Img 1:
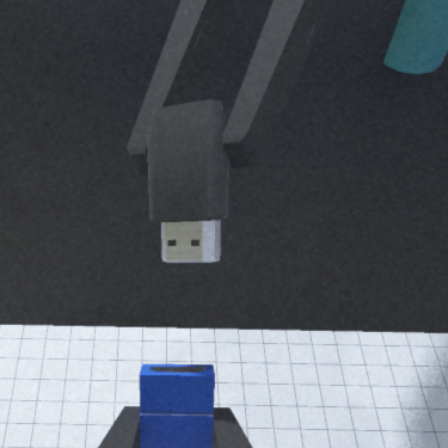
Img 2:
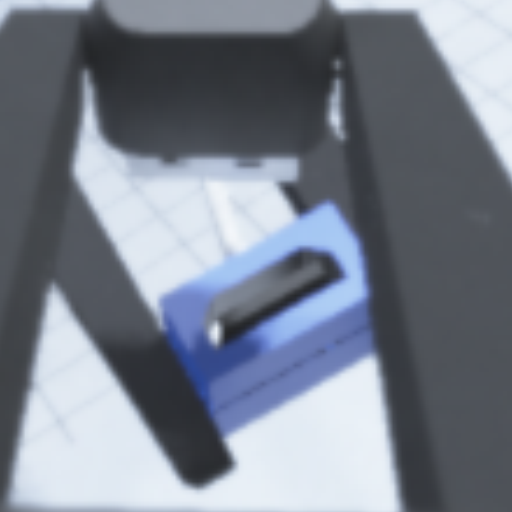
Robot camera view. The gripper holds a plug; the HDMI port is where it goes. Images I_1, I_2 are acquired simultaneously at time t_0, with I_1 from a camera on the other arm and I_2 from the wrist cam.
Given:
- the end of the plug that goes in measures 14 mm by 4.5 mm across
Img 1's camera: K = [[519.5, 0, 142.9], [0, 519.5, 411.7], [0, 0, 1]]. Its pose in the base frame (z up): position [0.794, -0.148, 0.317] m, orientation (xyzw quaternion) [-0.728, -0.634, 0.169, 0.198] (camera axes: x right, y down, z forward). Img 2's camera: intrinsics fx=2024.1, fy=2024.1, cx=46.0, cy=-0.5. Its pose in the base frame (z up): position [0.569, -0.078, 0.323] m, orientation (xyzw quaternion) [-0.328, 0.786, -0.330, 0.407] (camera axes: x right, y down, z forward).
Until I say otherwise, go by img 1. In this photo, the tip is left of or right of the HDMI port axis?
Right

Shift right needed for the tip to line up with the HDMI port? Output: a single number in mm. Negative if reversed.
-2

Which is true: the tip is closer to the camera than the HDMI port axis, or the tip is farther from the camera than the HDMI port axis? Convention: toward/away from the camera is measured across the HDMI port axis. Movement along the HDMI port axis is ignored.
Closer

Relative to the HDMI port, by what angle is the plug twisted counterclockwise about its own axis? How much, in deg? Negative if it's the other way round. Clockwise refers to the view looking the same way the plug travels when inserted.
-30.4

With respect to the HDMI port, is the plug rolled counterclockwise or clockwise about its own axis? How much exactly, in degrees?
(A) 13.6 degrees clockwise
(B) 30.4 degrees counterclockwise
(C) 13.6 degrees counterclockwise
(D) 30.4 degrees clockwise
D

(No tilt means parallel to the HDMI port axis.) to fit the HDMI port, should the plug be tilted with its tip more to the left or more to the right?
left
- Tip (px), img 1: x=188, y=261
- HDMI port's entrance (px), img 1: x=177, y=369
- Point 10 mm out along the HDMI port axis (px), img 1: x=177, y=332
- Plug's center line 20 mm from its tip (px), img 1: x=187, y=166
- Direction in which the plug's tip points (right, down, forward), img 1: [0.05, 0.93, 0.36]
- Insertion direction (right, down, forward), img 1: [0.01, 0.93, 0.38]
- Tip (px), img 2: x=212, y=156
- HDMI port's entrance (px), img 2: x=270, y=291
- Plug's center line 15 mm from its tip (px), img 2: x=211, y=85
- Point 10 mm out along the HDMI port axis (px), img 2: x=268, y=258
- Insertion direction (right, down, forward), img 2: [0.11, 0.43, 0.89]
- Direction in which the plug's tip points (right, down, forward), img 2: [0.08, 0.44, 0.90]
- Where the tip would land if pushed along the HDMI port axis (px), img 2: x=224, y=262
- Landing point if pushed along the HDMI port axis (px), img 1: x=186, y=375
